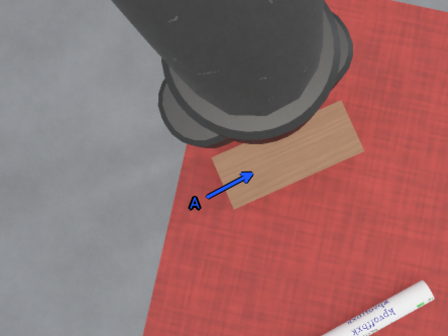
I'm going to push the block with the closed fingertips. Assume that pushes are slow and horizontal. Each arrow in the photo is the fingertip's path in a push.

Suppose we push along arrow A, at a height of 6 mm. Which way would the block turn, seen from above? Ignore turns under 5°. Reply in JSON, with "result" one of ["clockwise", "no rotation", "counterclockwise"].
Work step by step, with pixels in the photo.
The push goes from (207, 196) to (251, 174).
In the photo, it goes mostly right.
The center of mass is at (287, 154).
The push's line passes through the center of mass.
Pushing right, through the center of mass, slides it with almost no turn.
Answer: {"result": "no rotation"}
